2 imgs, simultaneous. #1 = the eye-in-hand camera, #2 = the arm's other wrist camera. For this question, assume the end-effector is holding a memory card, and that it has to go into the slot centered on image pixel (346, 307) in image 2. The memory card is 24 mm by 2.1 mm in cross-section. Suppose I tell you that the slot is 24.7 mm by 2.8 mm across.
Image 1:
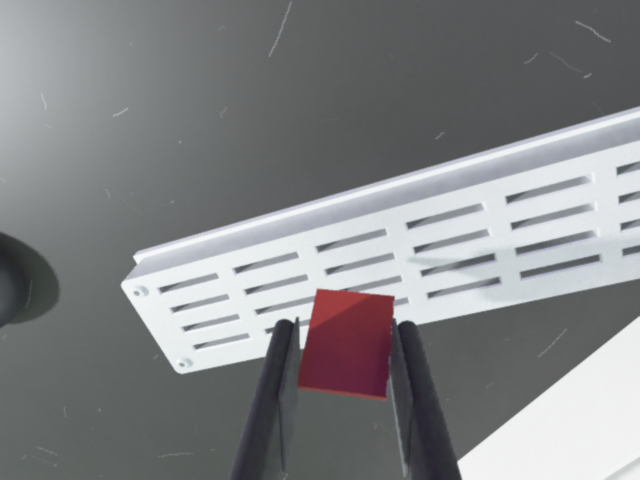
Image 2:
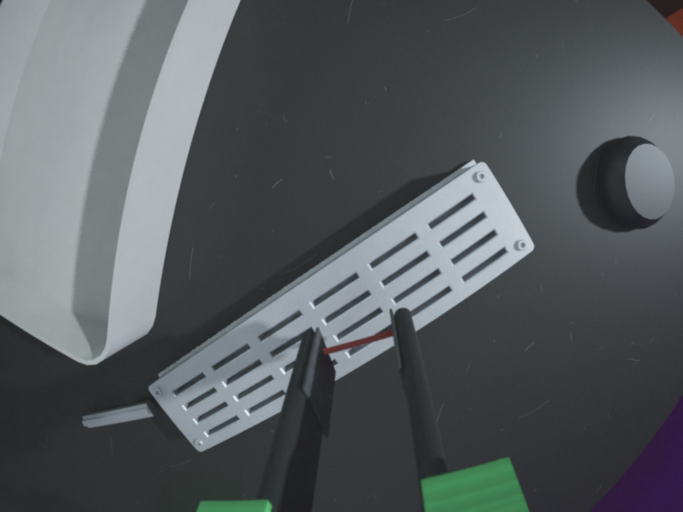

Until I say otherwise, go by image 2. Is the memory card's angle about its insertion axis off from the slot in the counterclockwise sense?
No.
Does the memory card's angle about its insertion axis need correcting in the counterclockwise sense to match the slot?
Yes.
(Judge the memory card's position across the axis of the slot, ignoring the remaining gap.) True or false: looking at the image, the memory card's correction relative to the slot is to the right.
False
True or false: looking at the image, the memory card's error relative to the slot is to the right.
True
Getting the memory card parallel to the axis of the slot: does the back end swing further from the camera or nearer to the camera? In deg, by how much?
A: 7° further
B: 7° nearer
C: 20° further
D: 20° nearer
C
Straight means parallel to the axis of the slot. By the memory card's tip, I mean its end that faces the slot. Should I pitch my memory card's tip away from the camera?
No.
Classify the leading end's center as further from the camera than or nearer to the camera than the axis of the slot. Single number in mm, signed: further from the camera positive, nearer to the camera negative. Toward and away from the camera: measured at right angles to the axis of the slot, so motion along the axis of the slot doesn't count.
9.0
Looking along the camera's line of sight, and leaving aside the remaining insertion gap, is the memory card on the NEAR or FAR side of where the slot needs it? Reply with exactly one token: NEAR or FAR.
FAR
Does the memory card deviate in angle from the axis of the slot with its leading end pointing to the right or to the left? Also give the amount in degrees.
3° right
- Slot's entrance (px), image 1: x=367, y=287
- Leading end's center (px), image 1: x=355, y=293
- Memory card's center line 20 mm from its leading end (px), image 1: x=346, y=352
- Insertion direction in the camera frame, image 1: [0.10, -0.48, 0.87]
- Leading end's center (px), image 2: x=361, y=343
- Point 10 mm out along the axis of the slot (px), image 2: x=345, y=313
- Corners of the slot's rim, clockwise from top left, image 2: x=322, y=319, x=367, y=290, x=371, y=295, x=326, y=324
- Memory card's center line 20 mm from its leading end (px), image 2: x=360, y=342
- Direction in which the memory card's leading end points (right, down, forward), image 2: [0.07, 0.23, 0.97]
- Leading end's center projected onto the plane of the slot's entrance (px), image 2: x=361, y=328
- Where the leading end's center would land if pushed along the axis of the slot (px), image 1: x=357, y=259
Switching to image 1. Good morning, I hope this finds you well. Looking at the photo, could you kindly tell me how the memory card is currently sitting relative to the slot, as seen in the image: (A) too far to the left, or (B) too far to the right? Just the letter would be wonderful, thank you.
A
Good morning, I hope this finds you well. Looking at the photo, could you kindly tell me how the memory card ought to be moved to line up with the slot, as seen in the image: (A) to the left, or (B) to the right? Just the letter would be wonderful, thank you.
B
